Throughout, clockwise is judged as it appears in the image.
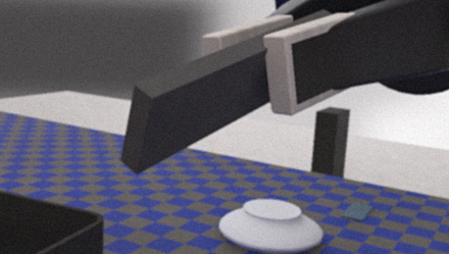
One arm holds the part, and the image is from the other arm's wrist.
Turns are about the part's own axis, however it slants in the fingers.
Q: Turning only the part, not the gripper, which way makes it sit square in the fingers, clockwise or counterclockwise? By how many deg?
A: 30 deg counterclockwise
